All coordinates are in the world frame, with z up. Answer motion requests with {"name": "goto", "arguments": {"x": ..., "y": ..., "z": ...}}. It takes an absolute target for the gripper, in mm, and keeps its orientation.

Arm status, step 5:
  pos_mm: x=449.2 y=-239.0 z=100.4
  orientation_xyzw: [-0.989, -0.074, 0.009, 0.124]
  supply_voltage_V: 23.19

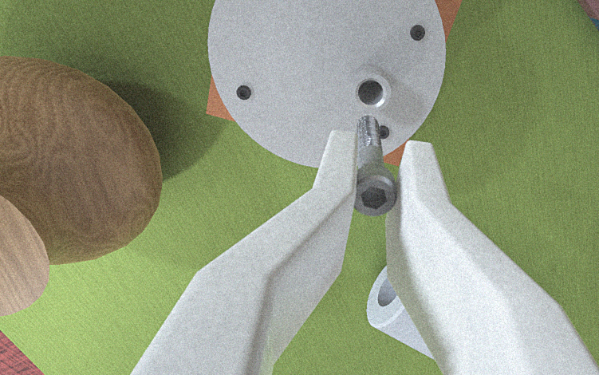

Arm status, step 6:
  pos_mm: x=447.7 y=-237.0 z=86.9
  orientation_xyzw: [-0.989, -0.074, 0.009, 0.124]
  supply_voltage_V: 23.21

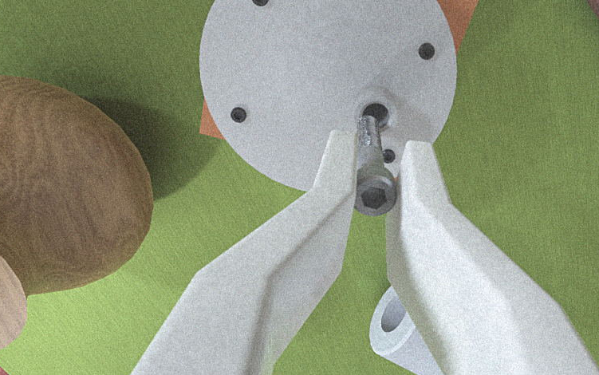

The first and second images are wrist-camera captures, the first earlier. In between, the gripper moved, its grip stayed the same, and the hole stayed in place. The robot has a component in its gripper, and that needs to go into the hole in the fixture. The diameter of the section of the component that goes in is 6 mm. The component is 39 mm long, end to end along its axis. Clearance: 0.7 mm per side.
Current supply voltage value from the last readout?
23.21 V
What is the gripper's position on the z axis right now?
86.9 mm
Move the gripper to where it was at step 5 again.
{"name": "goto", "arguments": {"x": 449.2, "y": -239.0, "z": 100.4}}
